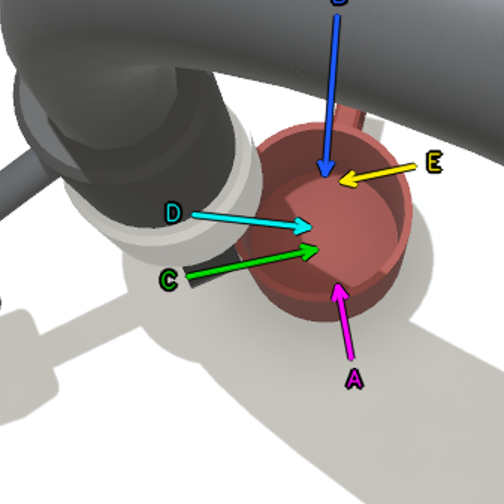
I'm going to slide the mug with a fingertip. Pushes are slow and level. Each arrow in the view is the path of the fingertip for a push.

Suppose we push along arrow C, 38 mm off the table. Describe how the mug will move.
It slides, and turns counterclockwise by about 10° (seen from above).
